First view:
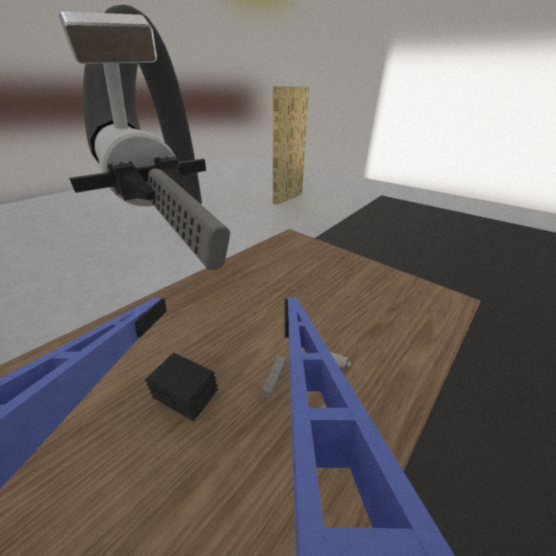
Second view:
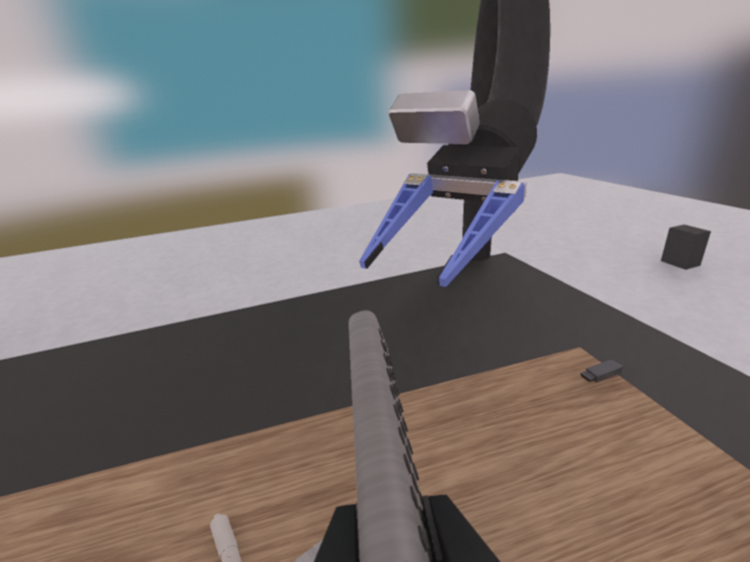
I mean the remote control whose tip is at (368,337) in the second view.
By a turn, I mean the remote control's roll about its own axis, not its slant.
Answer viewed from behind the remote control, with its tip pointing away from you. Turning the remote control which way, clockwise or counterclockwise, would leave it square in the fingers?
Clockwise
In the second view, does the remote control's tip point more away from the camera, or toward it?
Away
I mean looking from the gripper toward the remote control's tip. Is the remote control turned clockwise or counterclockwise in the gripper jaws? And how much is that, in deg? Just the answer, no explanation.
Counterclockwise, 16°
